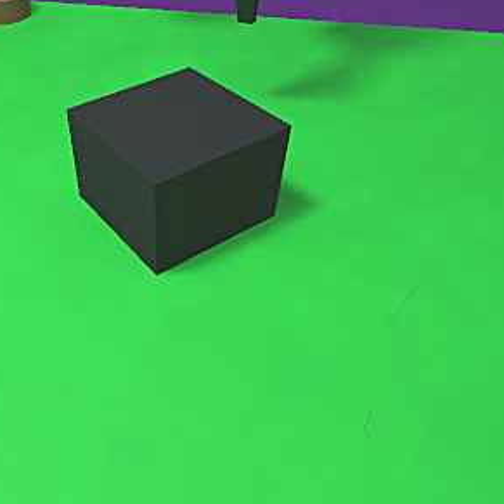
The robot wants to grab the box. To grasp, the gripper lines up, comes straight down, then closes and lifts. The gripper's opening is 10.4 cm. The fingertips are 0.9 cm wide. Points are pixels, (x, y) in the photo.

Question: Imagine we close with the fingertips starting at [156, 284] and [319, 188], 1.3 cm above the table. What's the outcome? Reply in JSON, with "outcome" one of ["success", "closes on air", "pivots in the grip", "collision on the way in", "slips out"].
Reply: {"outcome": "closes on air"}
